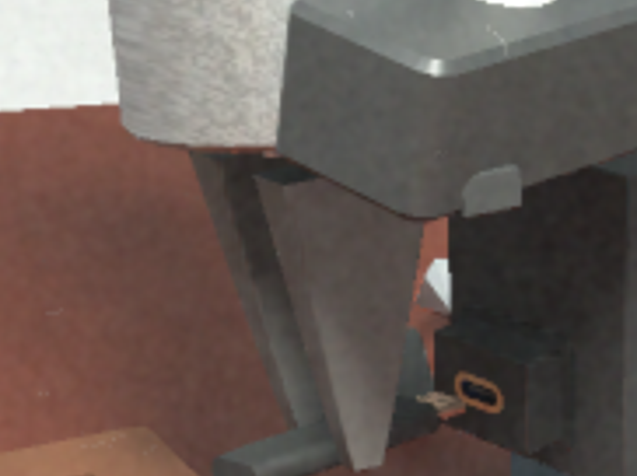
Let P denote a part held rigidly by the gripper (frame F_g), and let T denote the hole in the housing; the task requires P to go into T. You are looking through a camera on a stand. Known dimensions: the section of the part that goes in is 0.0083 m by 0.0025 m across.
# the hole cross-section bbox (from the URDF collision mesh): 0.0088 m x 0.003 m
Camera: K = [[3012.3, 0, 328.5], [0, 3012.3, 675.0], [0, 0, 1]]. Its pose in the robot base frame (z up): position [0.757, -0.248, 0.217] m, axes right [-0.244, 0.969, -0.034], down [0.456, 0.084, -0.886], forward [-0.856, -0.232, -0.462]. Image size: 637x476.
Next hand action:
Roll the part 6 degrees clockwise, as seen from its rear end. Move the part 0.8 mm to the far side. Then push it straight in.

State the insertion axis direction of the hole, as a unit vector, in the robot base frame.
[-0.82, 0.57, 0.00]

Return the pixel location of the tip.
(448, 402)

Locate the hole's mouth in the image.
(478, 392)

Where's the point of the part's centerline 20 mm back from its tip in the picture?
(356, 433)

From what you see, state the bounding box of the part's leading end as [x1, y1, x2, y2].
[431, 392, 466, 412]

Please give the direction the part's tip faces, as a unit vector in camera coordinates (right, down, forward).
[0.75, -0.30, 0.59]

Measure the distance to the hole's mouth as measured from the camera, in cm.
49.2 cm

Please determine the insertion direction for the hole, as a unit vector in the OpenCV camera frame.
[0.75, -0.33, 0.57]

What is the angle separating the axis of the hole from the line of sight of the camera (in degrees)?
51

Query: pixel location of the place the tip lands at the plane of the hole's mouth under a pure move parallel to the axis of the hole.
(481, 390)
